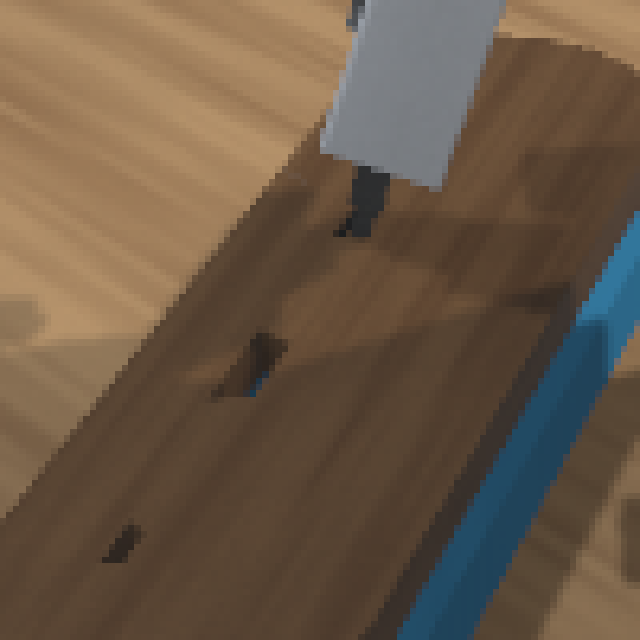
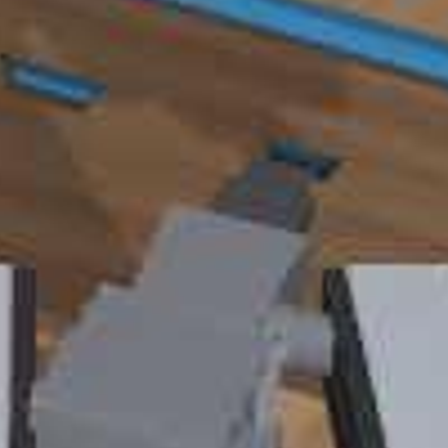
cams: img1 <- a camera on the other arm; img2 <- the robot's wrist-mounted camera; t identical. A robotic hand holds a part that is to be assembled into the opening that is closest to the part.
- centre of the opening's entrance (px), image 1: (362, 216)
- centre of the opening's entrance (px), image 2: (300, 161)
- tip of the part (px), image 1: (366, 214)
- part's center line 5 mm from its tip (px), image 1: (375, 175)
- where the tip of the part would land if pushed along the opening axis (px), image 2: (284, 166)
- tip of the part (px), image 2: (284, 170)
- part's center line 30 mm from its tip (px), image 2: (176, 372)

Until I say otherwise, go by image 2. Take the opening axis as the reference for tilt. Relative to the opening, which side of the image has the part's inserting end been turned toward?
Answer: Right

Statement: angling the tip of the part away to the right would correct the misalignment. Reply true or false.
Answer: false
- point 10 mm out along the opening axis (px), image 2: (301, 197)
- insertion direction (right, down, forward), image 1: [0.04, 0.86, 0.52]
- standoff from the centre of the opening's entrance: 1.0 mm

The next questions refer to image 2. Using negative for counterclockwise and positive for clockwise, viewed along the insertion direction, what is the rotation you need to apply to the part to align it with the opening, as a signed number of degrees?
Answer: +10°

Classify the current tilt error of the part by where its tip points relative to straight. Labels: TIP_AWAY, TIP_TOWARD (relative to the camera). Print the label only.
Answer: TIP_TOWARD

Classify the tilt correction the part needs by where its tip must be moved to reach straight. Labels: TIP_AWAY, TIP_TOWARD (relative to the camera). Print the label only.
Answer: TIP_AWAY

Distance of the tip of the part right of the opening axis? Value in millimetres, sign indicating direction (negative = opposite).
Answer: -1.4

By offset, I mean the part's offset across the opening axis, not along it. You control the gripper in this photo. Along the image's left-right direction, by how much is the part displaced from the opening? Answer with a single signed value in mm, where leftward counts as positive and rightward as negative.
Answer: +1.4 mm

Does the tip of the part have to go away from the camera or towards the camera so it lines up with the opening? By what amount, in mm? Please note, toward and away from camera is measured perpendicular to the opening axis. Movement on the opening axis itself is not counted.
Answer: towards, 0.6 mm

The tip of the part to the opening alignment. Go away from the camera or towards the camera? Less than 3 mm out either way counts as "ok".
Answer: ok
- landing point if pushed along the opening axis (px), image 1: (367, 224)
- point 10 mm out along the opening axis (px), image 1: (355, 114)

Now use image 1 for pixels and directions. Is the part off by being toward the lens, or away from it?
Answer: Toward the lens, 1.4 mm.

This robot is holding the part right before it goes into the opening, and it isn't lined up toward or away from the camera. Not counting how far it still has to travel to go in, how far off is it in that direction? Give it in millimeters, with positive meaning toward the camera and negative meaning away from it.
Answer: +1.4 mm
